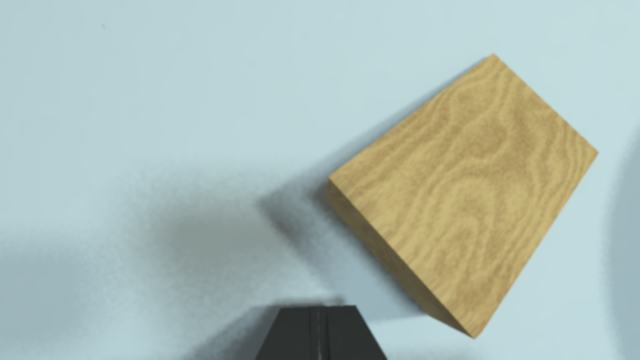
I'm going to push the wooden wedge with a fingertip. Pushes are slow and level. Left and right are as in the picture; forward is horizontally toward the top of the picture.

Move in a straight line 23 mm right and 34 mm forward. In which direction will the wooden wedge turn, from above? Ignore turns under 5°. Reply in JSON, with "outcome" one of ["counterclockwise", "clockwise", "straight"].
{"outcome": "clockwise"}
